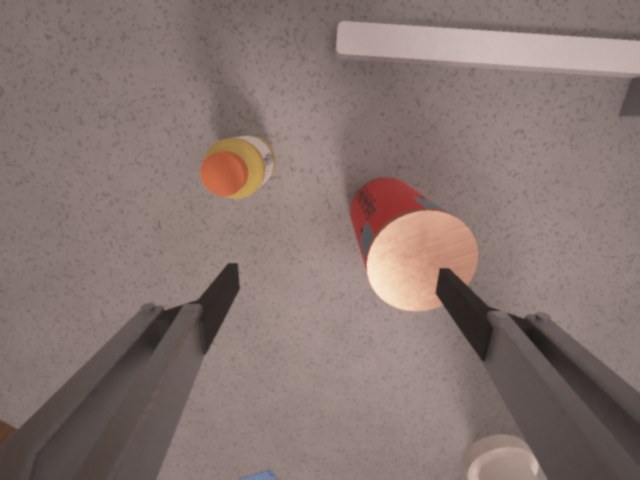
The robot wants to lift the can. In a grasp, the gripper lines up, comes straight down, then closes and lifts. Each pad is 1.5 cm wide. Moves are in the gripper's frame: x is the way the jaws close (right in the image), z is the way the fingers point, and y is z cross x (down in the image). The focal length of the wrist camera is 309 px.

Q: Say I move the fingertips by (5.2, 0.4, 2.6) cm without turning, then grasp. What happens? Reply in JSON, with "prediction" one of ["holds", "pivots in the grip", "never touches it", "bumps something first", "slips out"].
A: {"prediction": "never touches it"}

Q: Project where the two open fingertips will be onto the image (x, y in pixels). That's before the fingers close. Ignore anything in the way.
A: (338, 264) and (508, 268)

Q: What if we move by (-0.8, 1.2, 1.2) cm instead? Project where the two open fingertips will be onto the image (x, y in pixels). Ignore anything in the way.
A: (231, 285) and (411, 289)

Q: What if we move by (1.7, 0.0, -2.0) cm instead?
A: (266, 297) and (491, 302)

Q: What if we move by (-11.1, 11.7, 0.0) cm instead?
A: (77, 438) and (234, 441)

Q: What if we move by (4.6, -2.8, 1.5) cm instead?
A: (332, 217) and (525, 221)

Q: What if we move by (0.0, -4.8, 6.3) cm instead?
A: (258, 164) and (414, 168)

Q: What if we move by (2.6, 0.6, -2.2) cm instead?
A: (286, 313) and (511, 318)

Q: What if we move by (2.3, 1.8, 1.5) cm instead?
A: (287, 294) and (463, 298)
